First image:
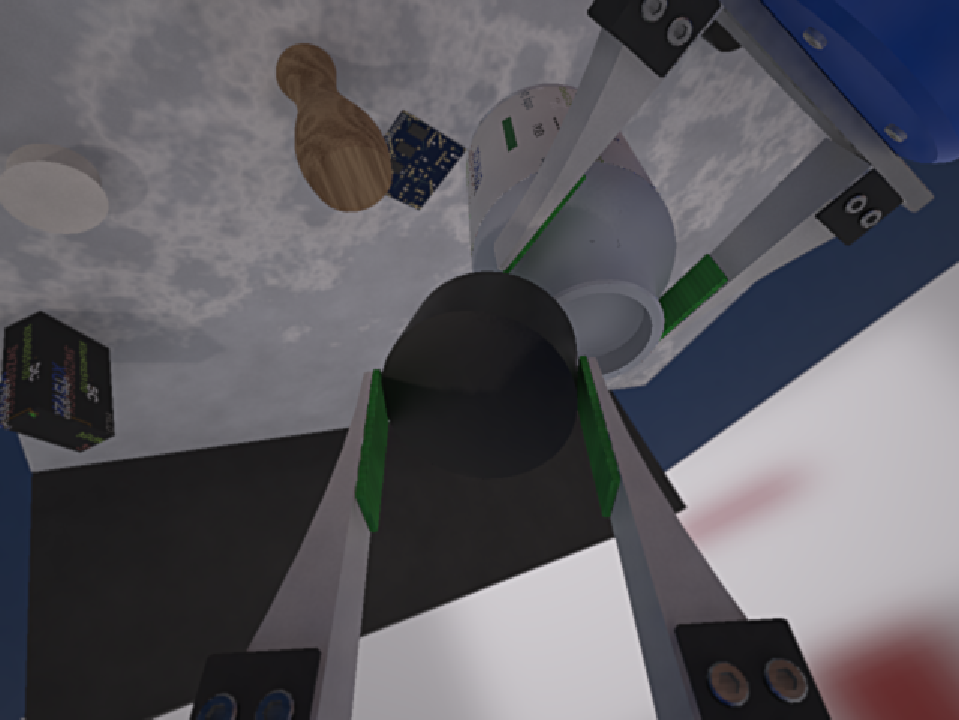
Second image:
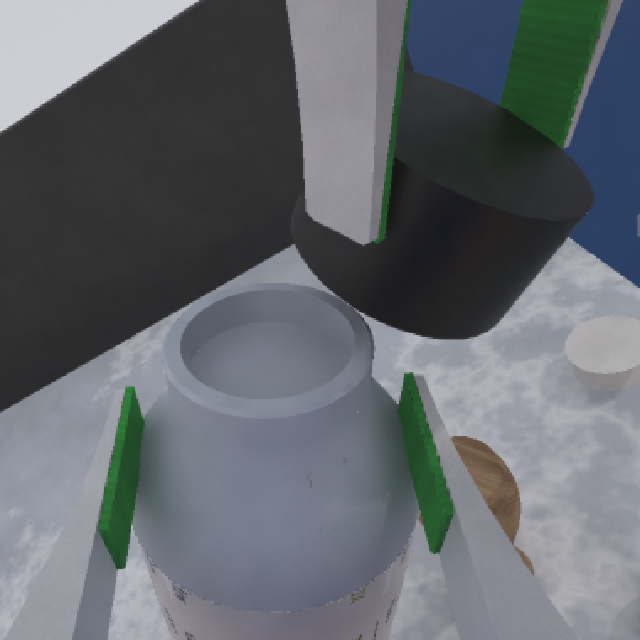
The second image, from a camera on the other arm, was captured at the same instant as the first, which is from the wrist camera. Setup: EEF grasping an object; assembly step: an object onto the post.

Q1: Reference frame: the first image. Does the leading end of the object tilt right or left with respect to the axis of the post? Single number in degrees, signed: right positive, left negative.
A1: 8
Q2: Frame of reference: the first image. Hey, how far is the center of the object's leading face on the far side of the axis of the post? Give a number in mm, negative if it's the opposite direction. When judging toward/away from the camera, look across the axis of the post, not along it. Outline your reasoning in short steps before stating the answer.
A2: The first image: leading end at (491, 351), post at (594, 338)
The second image: leading end at (399, 256), post at (267, 338)
Let g be the gap along the axis, d the offset away from the first image's camera, and s the offset to the right in the first image
s ≈ -30.2 mm
In the first image it looks -4.8 mm out along the axis: 0.7 g + 0.7 d + 0.1 s = -4.8
In the second image it looks 28.4 mm across the axis (right is positive): -0.74 d - 0.67 s = 28.4
Solving: g = 8.5 mm, d = -11.0 mm
Final answer: -11.0
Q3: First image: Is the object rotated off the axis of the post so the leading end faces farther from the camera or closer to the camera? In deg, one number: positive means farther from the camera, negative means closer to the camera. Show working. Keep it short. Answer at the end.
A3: Leading end at (491, 351)
20 mm back along its center line: (480, 387)
If it were straight, that would be at (496, 404)
The difference has a component of 16.2 px closer to the camera
At about 2.62 px/mm, that's 16.2 / 2.62 = 6.2 mm
Its rear end leans asin(6.2 / 20) = 18° that way, so its leading end points farther from the camera
Final answer: 18
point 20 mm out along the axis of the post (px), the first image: (609, 386)
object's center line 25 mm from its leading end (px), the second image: (463, 144)
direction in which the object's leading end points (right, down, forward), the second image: [-0.29, 0.63, 0.72]
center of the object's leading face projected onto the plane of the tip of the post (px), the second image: (395, 289)
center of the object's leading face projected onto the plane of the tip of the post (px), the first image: (490, 332)
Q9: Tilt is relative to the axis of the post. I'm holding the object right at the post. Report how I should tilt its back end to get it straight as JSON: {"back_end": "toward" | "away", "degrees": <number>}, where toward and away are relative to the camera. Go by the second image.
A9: {"back_end": "away", "degrees": 4}
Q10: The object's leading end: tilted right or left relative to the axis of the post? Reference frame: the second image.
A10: left
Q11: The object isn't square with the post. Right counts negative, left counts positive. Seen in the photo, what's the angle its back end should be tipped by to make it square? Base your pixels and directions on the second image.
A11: 19°
